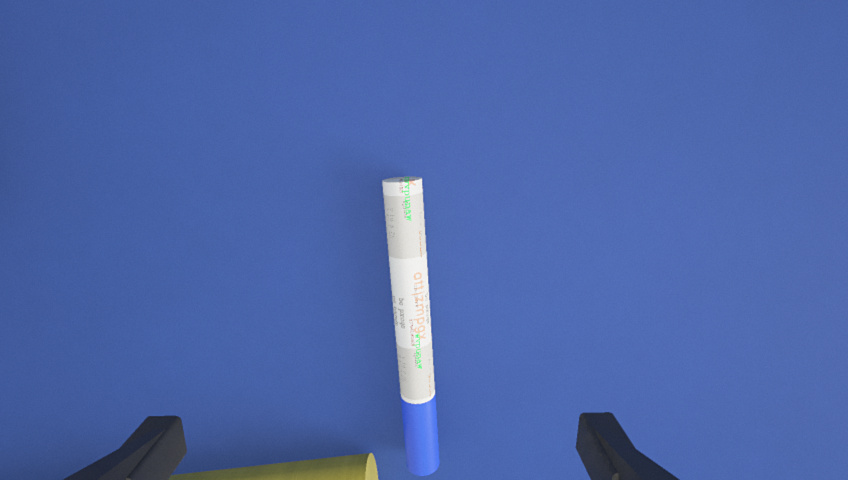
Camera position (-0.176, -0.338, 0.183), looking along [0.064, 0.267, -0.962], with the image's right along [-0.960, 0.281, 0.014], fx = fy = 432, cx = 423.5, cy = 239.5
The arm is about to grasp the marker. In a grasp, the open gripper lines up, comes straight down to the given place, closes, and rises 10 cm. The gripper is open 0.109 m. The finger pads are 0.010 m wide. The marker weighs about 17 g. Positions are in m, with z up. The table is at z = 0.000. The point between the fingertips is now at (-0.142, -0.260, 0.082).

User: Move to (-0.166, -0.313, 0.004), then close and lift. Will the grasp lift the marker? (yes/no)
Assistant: yes

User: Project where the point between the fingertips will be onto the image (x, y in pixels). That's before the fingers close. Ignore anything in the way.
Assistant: (411, 184)

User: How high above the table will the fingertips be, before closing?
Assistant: 0.004 m

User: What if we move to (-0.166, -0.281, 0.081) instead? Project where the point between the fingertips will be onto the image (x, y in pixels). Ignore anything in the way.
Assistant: (441, 345)
